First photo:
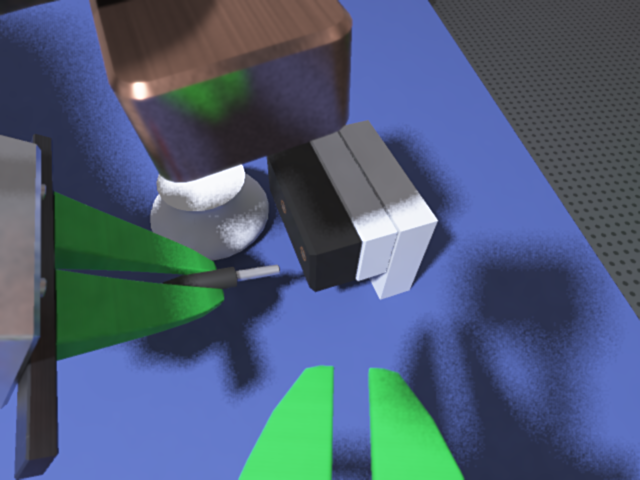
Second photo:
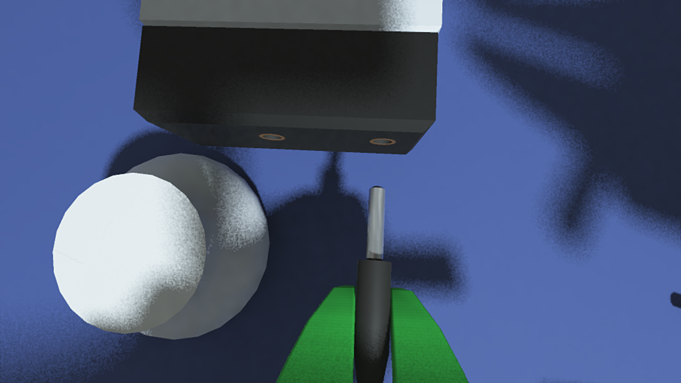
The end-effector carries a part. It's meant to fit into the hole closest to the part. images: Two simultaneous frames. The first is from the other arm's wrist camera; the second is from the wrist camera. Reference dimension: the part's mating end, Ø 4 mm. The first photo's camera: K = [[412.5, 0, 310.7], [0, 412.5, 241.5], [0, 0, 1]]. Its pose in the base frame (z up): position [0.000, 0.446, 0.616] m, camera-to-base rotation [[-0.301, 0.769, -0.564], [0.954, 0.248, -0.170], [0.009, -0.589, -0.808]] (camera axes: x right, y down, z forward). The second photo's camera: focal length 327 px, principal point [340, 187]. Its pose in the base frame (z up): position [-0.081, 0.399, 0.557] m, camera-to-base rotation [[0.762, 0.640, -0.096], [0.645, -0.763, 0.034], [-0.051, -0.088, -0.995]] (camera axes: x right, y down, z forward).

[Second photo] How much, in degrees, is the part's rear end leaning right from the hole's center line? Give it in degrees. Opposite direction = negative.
0
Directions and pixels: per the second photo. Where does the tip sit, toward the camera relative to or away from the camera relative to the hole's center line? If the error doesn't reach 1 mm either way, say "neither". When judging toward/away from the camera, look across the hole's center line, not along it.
away
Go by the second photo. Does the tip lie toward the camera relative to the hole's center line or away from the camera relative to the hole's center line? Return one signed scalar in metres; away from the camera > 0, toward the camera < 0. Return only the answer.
0.0064
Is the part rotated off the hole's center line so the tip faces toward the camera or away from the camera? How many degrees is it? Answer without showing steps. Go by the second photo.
away, 11°
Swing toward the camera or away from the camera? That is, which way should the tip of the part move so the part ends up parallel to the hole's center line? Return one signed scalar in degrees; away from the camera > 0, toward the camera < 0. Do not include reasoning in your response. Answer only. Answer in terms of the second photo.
-11
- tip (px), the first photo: [279, 269]
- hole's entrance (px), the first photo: [303, 253]
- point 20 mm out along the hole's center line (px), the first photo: [253, 268]
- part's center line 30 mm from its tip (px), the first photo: [203, 282]
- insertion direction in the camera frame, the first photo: [0.94, -0.27, 0.20]
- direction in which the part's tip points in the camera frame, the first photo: [0.92, -0.14, 0.36]
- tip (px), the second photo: [377, 187]
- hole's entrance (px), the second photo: [382, 141]
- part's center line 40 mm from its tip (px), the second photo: [370, 366]
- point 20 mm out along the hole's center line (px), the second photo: [378, 228]
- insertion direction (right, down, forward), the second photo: [0.05, -0.99, 0.09]
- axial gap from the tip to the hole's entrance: 0.0101 m
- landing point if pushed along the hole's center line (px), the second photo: [379, 147]
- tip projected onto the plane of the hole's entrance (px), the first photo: [302, 262]
